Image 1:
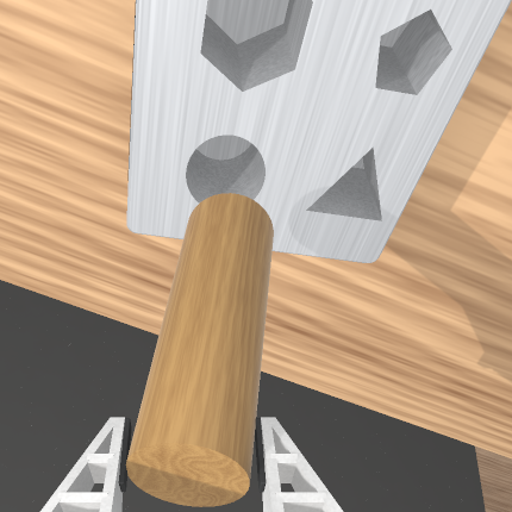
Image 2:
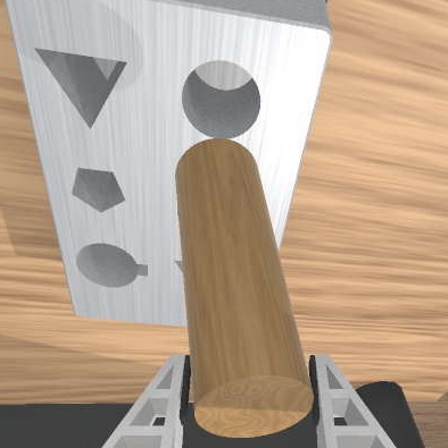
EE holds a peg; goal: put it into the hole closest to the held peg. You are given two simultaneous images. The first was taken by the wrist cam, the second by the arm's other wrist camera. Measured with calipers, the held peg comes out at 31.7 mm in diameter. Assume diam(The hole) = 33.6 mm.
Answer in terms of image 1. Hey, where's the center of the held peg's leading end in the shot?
[229, 234]
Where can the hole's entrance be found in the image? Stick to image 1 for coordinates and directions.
[225, 175]
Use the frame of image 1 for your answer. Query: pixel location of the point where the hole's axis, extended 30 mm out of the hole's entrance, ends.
[227, 217]
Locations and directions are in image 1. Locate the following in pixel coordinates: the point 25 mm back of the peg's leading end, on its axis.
[222, 278]
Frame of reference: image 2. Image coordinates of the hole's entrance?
[221, 102]
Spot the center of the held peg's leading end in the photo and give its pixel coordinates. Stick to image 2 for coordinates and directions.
[217, 177]
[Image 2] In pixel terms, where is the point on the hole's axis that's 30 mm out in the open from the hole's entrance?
[218, 141]
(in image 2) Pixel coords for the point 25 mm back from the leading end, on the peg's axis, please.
[224, 219]
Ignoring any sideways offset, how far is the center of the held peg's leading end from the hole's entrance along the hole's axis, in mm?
47 mm
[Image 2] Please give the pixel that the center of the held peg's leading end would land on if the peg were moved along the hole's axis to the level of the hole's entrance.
[221, 112]
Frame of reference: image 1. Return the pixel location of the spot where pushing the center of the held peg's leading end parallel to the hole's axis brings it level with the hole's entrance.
[225, 165]
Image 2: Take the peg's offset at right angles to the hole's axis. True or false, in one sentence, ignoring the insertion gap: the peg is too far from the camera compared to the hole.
True, it is too far from the camera.
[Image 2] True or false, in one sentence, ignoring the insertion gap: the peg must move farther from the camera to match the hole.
False, it must not move farther from the camera.
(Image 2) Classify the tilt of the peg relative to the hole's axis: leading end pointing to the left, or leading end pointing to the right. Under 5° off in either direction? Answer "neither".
Left
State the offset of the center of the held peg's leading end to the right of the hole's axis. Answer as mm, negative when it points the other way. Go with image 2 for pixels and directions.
1
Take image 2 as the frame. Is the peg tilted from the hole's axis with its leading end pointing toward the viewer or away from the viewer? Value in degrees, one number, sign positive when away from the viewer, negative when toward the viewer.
1
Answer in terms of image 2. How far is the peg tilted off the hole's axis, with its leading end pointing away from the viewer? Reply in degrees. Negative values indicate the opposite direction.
1
